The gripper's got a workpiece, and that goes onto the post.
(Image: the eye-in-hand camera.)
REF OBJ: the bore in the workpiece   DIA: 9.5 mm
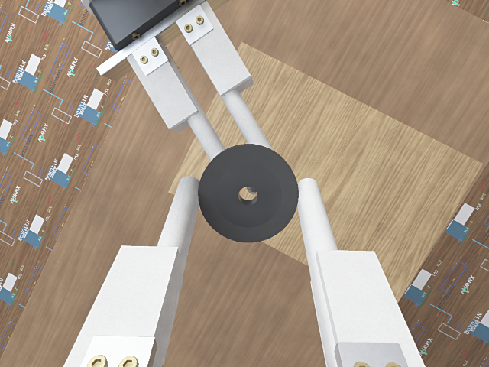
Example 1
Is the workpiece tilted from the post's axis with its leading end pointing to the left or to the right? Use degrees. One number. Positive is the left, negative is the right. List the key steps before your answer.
Leading end at [248, 191]
10 mm back along its center line: [248, 196]
If it were straight, that would be at [248, 197]
The difference has a component of 0.0 px to the right
At about 2.05 px/mm, that's 0.0 / 2.05 = 0.0 mm
Its back end leans asin(0.0 / 10) = 0° that way
So: 0
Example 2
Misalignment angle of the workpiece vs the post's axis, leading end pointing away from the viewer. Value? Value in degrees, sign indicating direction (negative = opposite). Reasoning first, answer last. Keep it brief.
If it were straight, the workpiece would be seen about 18° from end-on
It's seen about 15° from end-on
Its back end leans 18 - 15 = 3° toward the viewer, so its leading end points away from the viewer
So: 3
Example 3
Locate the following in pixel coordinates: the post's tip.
[254, 188]
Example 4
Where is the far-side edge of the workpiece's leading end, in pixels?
[248, 235]
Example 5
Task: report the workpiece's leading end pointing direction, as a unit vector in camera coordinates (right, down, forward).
[0.02, -0.23, 0.97]
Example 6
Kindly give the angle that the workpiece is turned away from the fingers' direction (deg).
21
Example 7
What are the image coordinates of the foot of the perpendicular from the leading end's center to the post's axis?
[254, 191]
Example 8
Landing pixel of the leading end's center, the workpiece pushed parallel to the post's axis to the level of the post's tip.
[248, 188]
